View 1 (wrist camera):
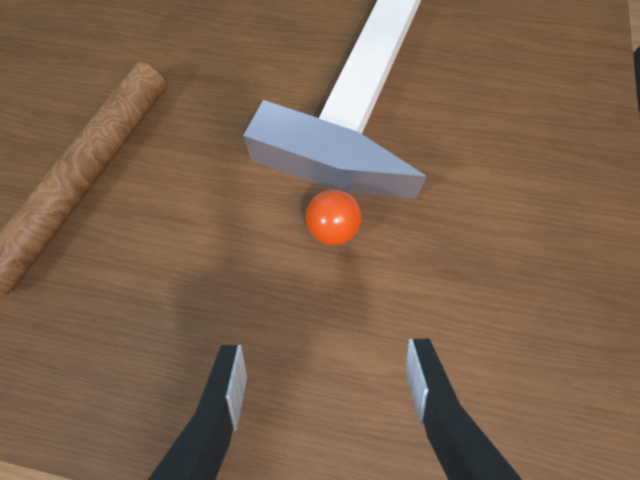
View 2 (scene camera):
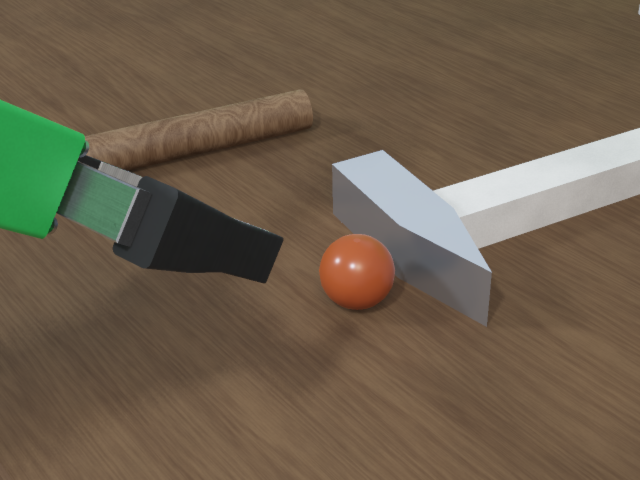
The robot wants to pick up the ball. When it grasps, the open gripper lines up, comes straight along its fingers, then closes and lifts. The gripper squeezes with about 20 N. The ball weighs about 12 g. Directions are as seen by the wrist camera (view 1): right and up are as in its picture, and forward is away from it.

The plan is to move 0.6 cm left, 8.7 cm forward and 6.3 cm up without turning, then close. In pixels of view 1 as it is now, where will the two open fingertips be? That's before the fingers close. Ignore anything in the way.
(263, 209) and (364, 205)

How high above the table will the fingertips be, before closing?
2.5 cm

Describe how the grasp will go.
It's held firmly, and lifts cleanly.

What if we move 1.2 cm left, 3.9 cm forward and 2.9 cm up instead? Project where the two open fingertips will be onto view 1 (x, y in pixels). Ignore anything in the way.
(234, 274) and (362, 269)

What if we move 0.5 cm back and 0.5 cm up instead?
(241, 351) and (410, 345)

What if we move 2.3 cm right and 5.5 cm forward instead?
(309, 327) and (427, 323)
